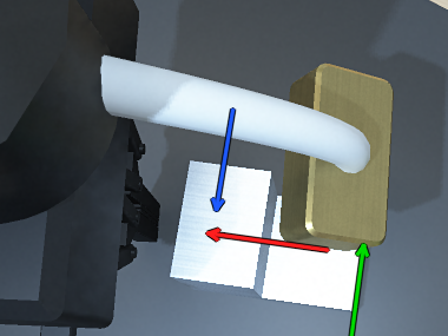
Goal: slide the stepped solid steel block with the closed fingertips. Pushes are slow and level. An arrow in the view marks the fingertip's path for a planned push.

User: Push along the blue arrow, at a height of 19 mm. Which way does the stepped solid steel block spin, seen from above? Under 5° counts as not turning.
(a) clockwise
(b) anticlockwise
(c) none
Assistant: b
